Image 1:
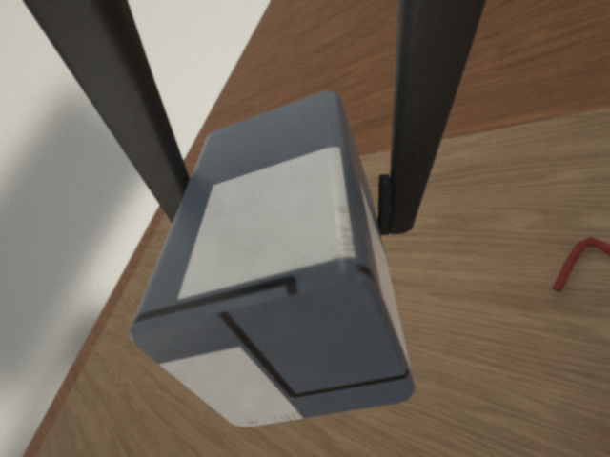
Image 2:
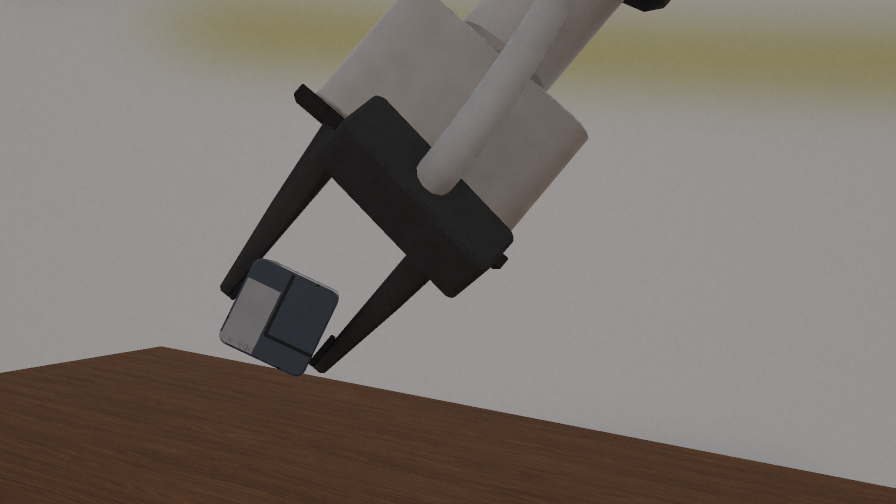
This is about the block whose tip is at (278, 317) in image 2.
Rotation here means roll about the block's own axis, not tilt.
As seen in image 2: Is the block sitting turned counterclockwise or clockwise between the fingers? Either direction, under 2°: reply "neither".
Counterclockwise

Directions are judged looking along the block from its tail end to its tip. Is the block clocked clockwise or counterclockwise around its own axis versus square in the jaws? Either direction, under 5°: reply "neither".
Clockwise
